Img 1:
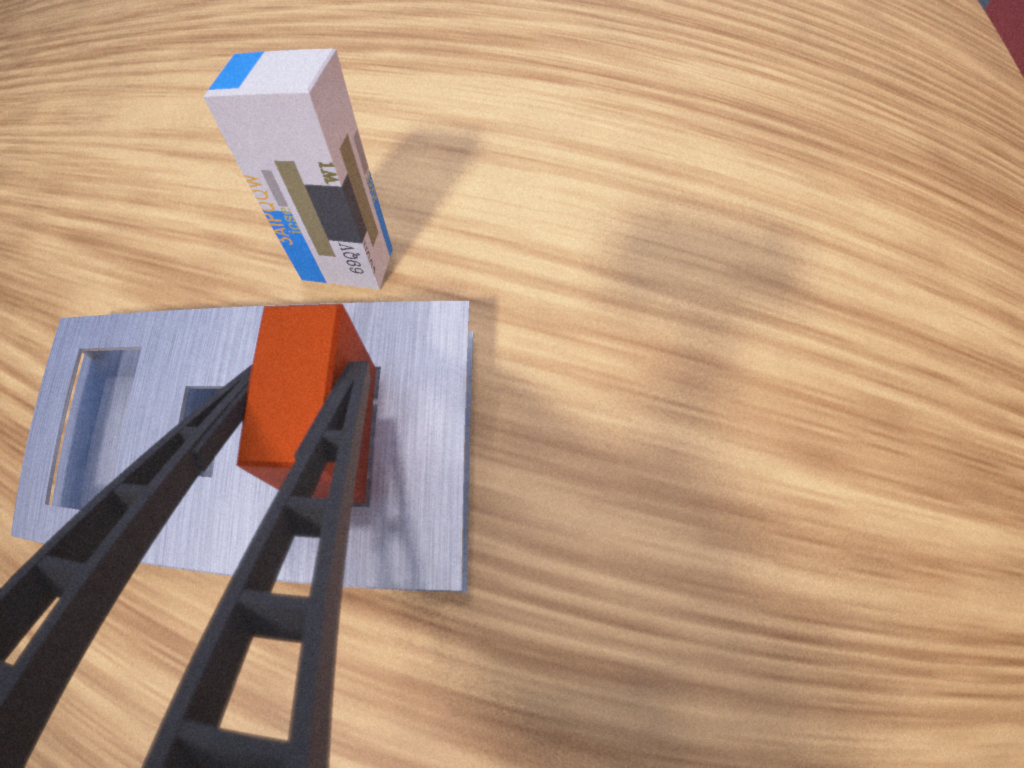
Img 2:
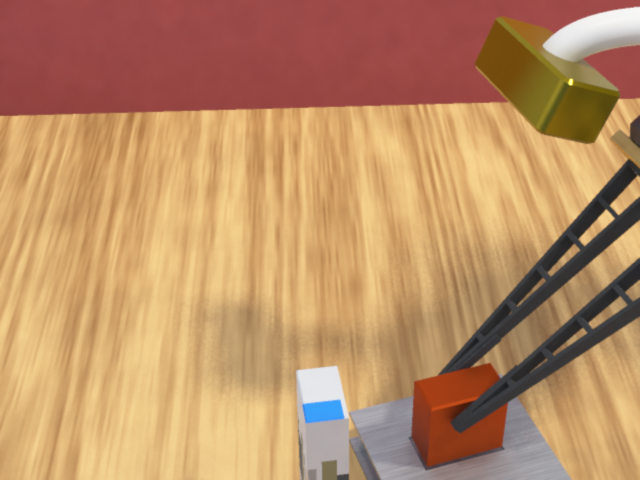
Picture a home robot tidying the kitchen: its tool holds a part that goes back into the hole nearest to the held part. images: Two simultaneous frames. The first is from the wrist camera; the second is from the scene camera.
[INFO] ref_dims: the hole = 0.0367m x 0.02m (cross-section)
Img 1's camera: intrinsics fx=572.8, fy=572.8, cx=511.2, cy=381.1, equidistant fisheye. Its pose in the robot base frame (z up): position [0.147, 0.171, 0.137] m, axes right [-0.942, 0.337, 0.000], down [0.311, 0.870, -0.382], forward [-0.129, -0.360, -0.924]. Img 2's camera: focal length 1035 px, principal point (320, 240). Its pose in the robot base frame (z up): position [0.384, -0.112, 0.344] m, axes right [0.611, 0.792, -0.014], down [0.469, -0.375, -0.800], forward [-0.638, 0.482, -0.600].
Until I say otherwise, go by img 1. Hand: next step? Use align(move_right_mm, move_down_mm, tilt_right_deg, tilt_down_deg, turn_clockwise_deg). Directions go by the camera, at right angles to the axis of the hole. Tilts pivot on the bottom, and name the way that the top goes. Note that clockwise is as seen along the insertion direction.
align(0.0, -0.1, 0, 0, 0)
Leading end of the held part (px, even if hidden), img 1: (336, 433)
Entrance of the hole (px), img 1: (336, 433)
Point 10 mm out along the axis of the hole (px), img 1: (324, 421)
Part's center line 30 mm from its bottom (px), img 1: (296, 389)
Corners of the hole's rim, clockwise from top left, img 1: (309, 367), (380, 366), (369, 507), (292, 503)
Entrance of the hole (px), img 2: (456, 443)
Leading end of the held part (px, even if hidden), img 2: (456, 442)
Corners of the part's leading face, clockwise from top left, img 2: (413, 438), (483, 420), (499, 447), (428, 466)
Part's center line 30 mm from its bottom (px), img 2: (460, 393)
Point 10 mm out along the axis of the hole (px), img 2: (457, 427)
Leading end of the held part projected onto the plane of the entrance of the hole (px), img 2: (456, 443)
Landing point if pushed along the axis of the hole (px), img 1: (336, 434)
